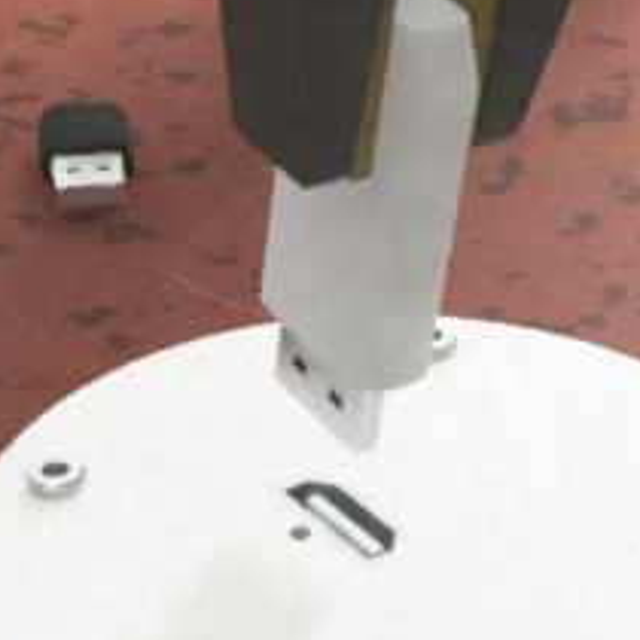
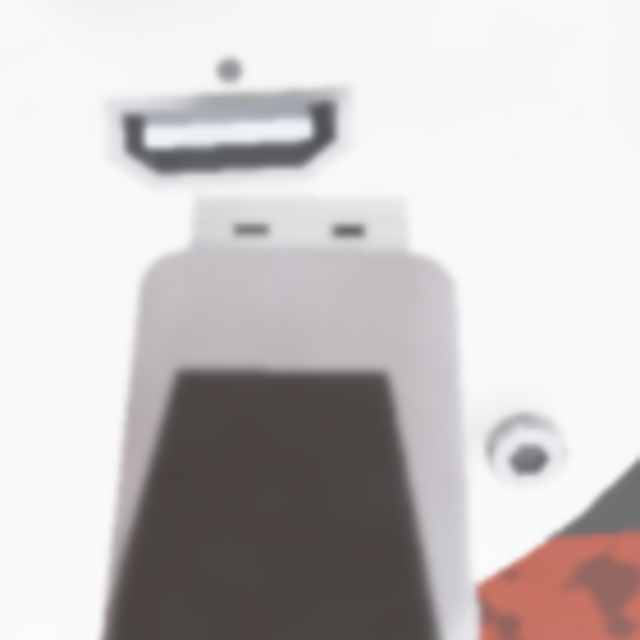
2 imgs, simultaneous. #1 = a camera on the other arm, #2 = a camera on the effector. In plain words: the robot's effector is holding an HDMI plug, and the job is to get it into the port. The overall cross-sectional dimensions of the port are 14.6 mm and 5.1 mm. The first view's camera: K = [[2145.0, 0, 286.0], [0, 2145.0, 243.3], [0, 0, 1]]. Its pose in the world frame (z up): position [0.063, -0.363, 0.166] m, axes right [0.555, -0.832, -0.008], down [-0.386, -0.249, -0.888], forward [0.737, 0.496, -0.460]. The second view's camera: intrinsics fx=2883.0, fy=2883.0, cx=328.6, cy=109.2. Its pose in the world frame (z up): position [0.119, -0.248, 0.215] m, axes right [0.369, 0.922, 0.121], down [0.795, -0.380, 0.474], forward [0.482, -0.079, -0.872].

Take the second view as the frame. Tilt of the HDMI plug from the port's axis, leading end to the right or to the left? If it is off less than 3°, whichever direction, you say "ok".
Right
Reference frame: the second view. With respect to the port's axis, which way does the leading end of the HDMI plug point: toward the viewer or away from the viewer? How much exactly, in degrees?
Toward, 2°
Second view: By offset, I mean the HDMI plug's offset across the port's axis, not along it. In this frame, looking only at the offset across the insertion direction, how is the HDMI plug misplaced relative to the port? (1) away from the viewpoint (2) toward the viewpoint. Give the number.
1
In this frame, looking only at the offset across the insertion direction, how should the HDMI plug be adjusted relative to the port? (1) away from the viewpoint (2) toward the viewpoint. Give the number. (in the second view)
2
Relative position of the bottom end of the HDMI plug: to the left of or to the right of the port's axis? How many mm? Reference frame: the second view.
Right, 3 mm
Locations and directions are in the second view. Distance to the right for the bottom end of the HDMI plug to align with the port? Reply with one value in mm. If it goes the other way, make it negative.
-3
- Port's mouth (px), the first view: [344, 516]
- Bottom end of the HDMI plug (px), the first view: [331, 411]
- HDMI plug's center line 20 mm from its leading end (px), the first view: [357, 238]
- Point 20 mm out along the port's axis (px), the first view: [345, 340]
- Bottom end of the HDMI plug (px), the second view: [300, 222]
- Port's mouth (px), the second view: [230, 139]
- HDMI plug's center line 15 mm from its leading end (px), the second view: [296, 360]
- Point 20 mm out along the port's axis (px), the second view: [259, 295]
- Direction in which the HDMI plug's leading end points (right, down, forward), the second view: [0.01, -0.52, 0.85]
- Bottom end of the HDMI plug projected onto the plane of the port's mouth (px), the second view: [284, 148]
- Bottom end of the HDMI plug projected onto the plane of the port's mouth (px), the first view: [331, 496]
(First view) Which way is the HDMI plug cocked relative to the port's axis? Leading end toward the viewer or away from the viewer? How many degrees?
Away, 4°
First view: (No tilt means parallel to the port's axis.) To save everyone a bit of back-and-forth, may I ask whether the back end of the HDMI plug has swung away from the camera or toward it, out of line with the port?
Toward
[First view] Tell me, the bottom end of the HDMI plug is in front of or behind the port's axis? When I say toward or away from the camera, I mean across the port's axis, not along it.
Behind
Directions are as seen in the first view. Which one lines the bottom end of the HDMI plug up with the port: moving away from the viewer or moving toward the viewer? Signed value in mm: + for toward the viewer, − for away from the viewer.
+4
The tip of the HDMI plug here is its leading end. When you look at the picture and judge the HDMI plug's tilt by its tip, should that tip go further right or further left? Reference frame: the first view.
The tip should go further right.
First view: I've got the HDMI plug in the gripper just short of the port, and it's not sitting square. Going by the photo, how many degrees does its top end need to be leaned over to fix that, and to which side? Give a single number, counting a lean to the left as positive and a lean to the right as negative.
7°
